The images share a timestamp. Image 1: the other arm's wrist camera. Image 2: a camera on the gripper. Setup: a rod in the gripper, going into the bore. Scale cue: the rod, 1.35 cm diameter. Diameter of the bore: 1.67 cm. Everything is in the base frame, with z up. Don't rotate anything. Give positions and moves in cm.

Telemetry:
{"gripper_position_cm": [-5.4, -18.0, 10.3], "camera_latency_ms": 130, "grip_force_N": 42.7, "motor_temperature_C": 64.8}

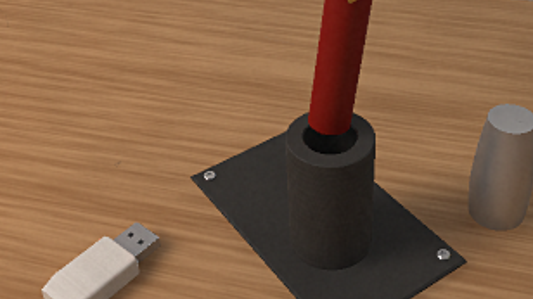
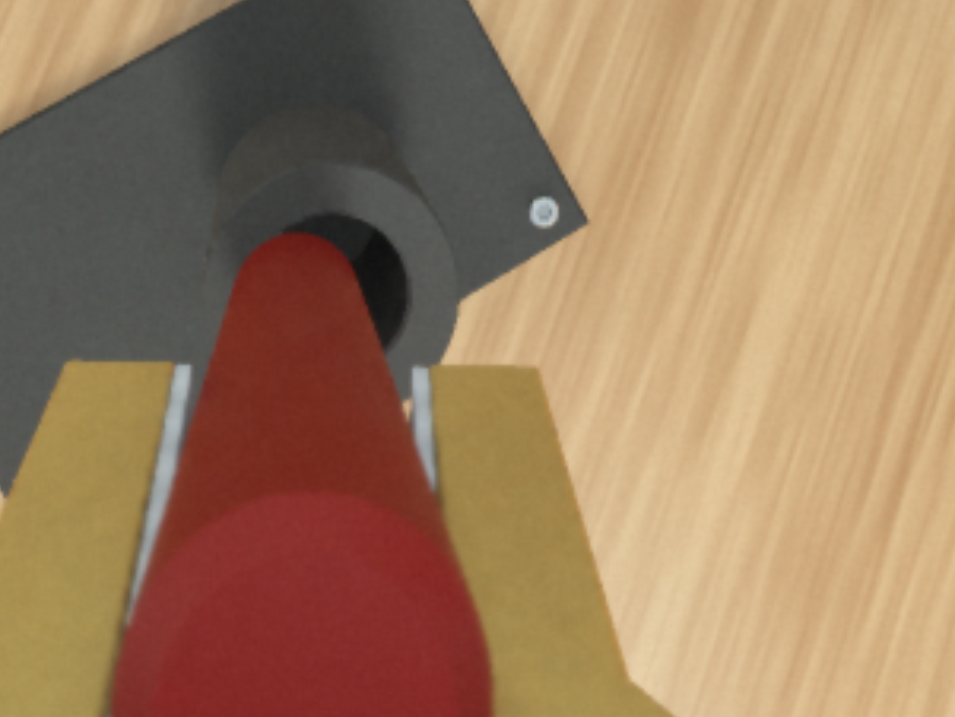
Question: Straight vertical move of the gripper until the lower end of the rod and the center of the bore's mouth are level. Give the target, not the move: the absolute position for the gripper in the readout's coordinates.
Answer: [-5.4, -18.0, 10.2]
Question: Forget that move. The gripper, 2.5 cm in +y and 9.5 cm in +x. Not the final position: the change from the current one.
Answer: [9.5, 2.5, 0.0]
